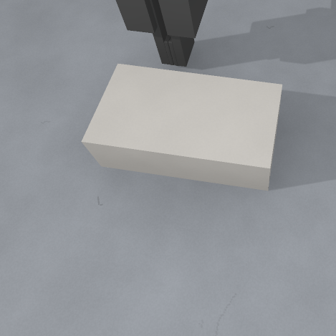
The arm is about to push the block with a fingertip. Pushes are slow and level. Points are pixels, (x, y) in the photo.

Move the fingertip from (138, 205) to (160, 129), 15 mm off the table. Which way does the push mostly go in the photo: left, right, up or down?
up

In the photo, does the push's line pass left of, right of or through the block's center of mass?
Left of it

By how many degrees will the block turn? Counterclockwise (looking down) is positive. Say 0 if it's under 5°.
-17
